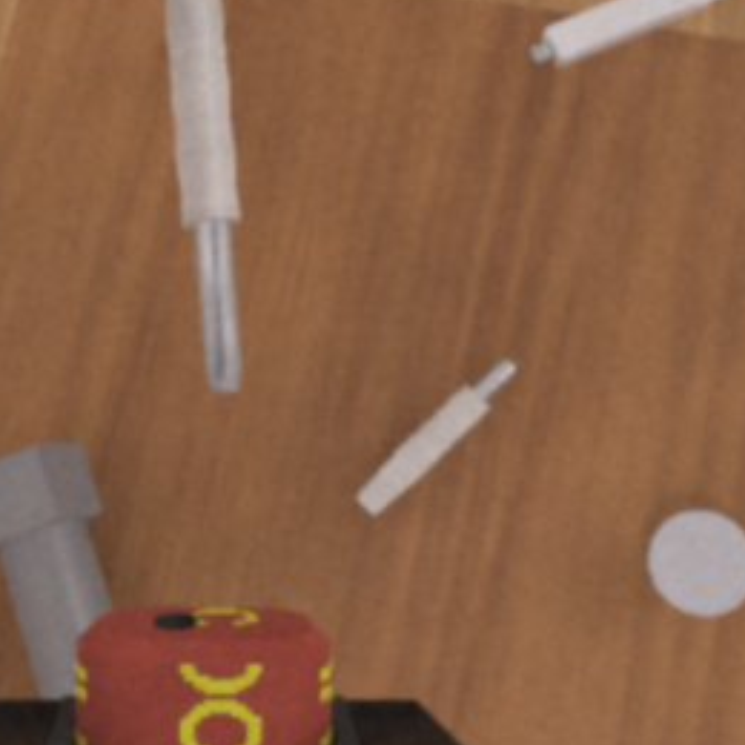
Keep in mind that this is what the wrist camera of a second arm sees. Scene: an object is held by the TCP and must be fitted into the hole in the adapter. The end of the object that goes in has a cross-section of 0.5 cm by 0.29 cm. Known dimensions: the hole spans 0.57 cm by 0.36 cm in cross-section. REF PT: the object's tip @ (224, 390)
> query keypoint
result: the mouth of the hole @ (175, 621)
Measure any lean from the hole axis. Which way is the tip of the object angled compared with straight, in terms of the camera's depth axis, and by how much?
Toward the camera, 3.2°
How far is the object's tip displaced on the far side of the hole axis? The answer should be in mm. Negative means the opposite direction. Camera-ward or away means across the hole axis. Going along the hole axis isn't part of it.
-9.1
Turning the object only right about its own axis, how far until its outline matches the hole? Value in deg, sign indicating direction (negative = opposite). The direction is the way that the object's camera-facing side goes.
-4.8
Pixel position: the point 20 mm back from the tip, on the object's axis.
(204, 139)
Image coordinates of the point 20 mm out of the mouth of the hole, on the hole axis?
(175, 388)
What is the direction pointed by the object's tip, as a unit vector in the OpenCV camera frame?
[0.08, 1.00, -0.04]
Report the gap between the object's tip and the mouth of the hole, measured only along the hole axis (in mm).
20.7
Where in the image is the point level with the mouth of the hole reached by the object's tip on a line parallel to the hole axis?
(224, 650)
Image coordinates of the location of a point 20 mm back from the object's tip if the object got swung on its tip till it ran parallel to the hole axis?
(224, 137)
